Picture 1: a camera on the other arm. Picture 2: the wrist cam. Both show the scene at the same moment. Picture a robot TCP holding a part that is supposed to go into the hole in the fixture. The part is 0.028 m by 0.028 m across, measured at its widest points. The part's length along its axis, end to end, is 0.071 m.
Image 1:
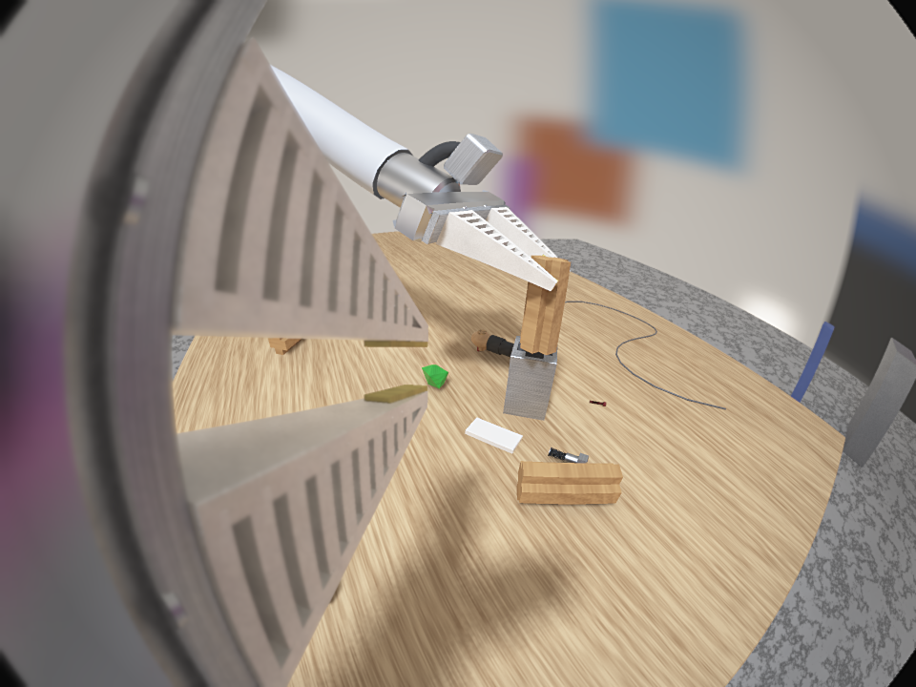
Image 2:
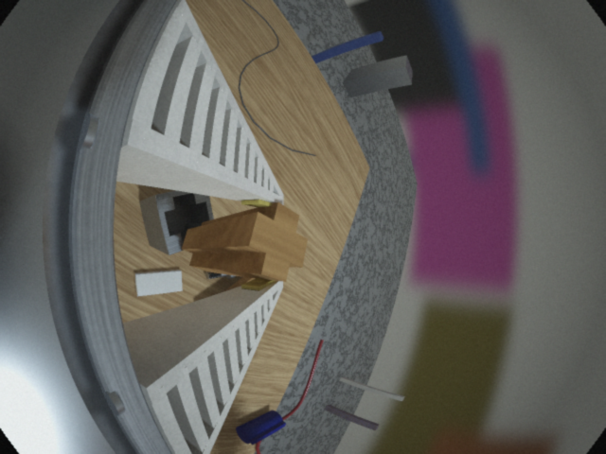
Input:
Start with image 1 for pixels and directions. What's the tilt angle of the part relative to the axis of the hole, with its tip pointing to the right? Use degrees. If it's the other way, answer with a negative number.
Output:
0

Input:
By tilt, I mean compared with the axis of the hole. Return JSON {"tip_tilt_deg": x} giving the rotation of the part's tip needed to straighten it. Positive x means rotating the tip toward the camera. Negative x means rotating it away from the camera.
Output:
{"tip_tilt_deg": -8}

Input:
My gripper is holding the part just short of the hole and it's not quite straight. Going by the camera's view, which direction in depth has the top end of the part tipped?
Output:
Away from the camera

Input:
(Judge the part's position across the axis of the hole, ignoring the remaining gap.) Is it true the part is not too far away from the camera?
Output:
Yes

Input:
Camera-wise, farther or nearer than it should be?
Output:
Nearer

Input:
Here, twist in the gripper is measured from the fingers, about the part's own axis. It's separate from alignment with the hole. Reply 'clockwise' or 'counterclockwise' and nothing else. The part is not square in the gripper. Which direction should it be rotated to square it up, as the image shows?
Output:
counterclockwise

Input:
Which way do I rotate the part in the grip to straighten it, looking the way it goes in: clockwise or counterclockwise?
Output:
counterclockwise
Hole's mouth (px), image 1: (535, 348)
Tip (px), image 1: (537, 347)
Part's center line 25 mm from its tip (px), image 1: (542, 317)
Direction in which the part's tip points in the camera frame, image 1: [-0.07, 0.93, 0.37]
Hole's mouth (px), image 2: (188, 218)
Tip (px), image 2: (204, 247)
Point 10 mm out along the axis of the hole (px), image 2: (194, 218)
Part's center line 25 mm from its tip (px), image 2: (223, 246)
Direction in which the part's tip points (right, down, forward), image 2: [-0.76, 0.10, 0.65]
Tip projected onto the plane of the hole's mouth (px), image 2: (196, 245)
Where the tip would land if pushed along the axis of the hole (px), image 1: (535, 359)
